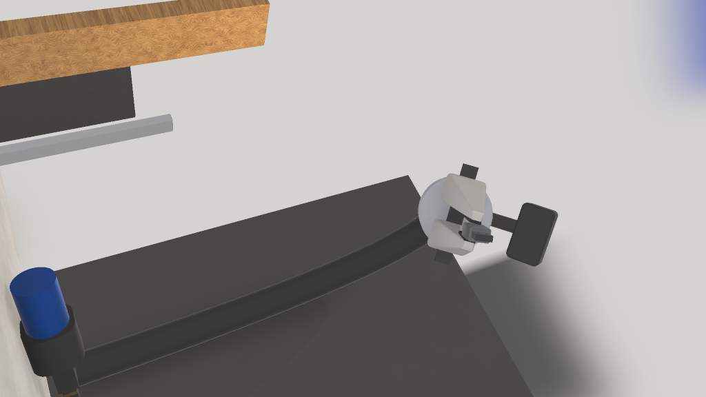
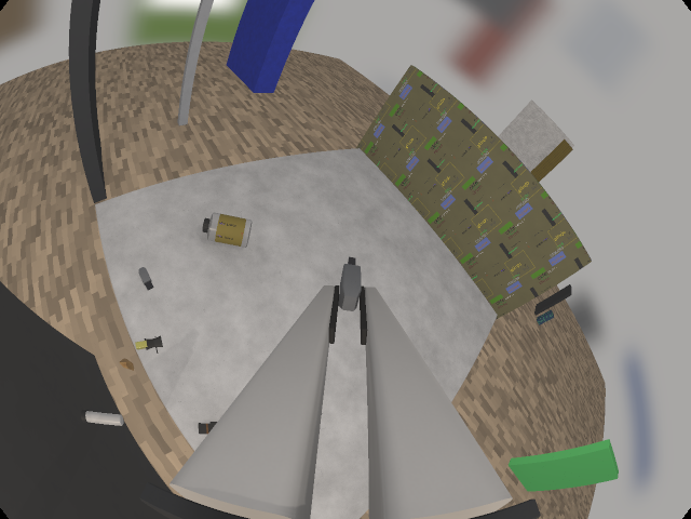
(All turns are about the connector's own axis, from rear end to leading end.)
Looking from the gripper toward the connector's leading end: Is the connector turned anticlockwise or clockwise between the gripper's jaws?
clockwise
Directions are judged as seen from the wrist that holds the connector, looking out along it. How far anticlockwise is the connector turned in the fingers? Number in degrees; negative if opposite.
-8
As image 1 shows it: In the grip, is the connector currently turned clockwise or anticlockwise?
anticlockwise
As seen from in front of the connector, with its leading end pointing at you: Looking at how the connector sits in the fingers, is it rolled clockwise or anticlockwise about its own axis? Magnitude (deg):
anticlockwise, 8 degrees
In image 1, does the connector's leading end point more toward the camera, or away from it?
toward
